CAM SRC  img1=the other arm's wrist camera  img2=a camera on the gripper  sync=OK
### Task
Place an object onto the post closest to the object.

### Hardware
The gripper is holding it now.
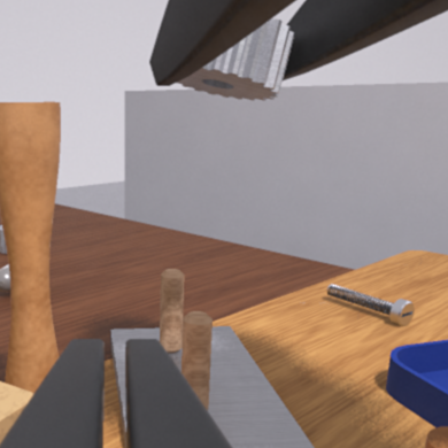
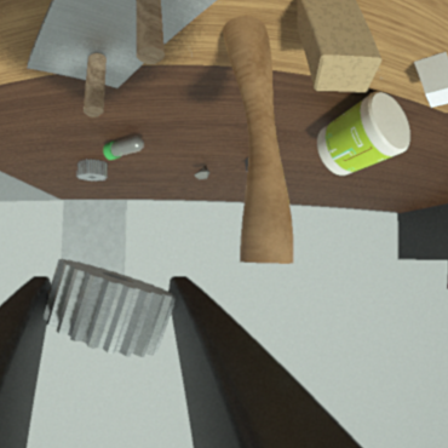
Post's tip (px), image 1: [197, 314]
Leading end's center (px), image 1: [217, 84]
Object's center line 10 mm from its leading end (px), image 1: [224, 55]
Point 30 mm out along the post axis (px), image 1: [200, 236]
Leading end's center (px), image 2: [117, 277]
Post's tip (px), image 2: [150, 59]
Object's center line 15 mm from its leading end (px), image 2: [105, 317]
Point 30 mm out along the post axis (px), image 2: [151, 126]
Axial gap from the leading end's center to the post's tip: 82.9 mm
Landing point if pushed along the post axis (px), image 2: [124, 66]
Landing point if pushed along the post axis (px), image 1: [208, 305]
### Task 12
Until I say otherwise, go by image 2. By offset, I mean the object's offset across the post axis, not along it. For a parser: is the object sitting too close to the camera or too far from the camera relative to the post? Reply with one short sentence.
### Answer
It is too far from the camera.
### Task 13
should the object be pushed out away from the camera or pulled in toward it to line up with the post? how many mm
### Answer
pulled in toward the camera, 5.7 mm
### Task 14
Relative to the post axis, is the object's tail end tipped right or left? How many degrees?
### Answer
15° left
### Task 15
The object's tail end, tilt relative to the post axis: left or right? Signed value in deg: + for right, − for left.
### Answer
-15
